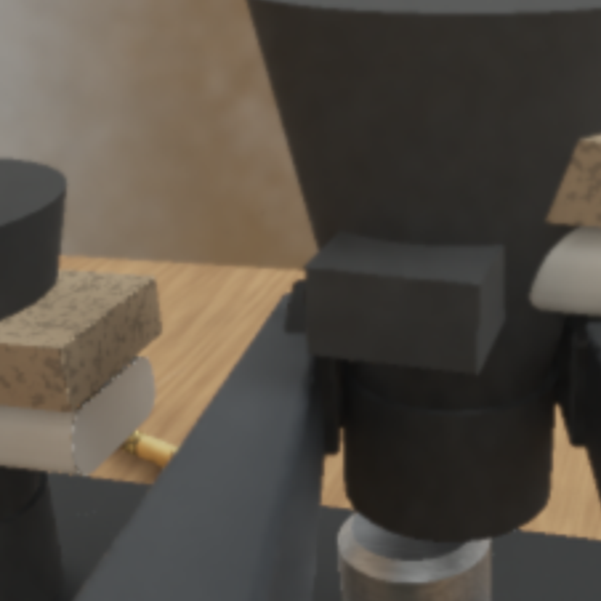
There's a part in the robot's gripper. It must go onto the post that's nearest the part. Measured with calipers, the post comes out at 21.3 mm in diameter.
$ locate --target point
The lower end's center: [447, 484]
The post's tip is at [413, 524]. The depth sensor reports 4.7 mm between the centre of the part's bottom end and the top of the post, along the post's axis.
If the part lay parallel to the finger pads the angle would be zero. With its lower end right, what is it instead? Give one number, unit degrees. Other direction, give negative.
-2

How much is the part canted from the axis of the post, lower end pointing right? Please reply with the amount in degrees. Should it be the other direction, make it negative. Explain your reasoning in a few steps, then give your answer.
Lower end at [447, 484]
50 mm back along its center line: [454, 128]
If it were straight, that would be at [438, 128]
The difference has a component of 15.2 px right
At about 8.26 px/mm, that's 15.2 / 8.26 = 1.8 mm
Its back end leans asin(1.8 / 50) = 2° that way, so its lower end points left
So: -2

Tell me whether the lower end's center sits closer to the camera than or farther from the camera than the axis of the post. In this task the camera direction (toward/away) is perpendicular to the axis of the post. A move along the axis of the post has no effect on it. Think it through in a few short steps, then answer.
Lower end at [447, 484], post at [413, 524]
Gap along the axis ≈ 4.7 mm
Pushed straight on, it lands at [447, 513]
Its miss has a component of 9.9 px farther from the camera
Scale that way ≈ 3.99 px/mm
Offset = 9.9 / 3.99 = 2.5 mm
So: farther

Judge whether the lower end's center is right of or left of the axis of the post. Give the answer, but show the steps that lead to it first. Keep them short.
Lower end at [447, 484], post at [413, 524]
Gap along the axis ≈ 4.7 mm
Pushed straight on, it lands at [447, 513]
Its miss has a component of 34.6 px right
Scale that way ≈ 7.17 px/mm
Offset = 34.6 / 7.17 = 4.8 mm
So: right
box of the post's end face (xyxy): [351, 491, 475, 560]
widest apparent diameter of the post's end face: 124 px
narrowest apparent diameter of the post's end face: 69 px
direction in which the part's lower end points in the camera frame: [0.00, 0.92, 0.39]
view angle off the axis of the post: 57 degrees
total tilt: 2 degrees
